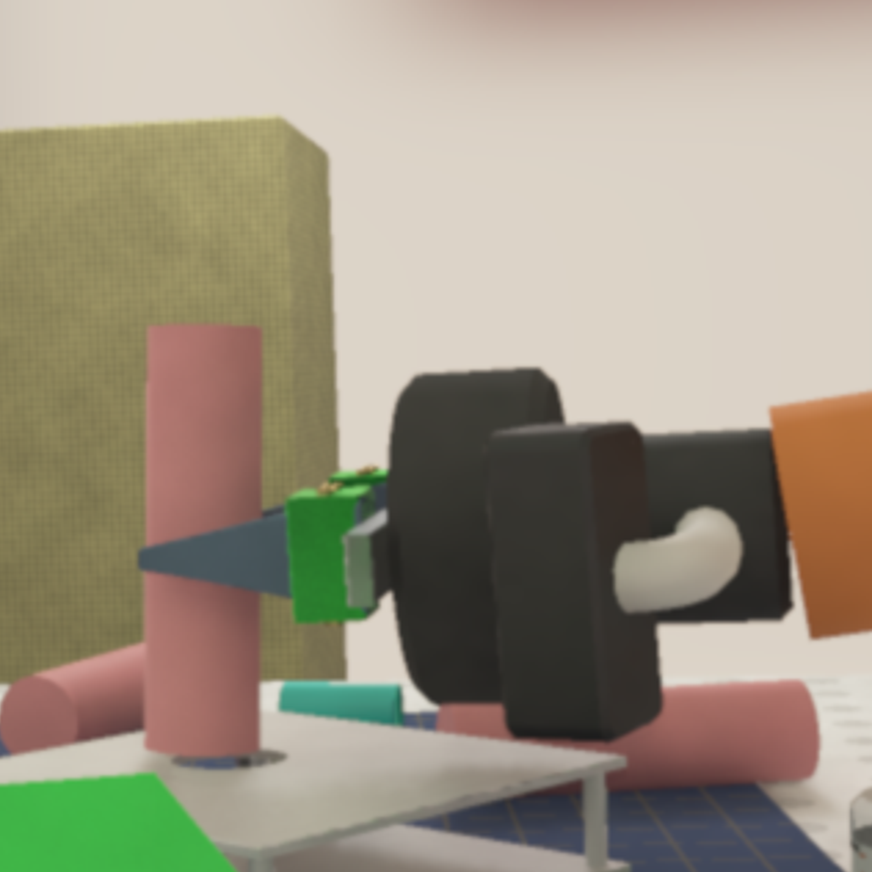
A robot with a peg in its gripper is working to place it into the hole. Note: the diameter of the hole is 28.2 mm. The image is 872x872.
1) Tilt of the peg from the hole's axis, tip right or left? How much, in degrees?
2 degrees left
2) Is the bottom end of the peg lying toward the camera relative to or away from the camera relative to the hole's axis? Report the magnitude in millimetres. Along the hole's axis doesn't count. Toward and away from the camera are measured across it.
Hard to tell from this view: somewhere between 9.0 mm toward and 6.0 mm away. I'd look again from closer, or from another side.
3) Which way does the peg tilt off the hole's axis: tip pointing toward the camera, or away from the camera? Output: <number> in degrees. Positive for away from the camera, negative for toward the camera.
-2
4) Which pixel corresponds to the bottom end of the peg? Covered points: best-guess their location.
(202, 747)
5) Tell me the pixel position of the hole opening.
(229, 758)
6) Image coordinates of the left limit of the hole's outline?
(170, 760)
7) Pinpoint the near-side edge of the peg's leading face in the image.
(202, 756)
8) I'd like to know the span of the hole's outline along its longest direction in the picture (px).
117
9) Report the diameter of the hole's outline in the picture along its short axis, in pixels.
21
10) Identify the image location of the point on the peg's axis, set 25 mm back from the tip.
(203, 642)
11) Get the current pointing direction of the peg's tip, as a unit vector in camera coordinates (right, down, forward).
[-0.01, 1.00, -0.04]
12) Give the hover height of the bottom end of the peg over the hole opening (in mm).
2.6
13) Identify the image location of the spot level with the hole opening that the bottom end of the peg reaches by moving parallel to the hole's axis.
(202, 758)
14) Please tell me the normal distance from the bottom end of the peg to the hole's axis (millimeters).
6.5
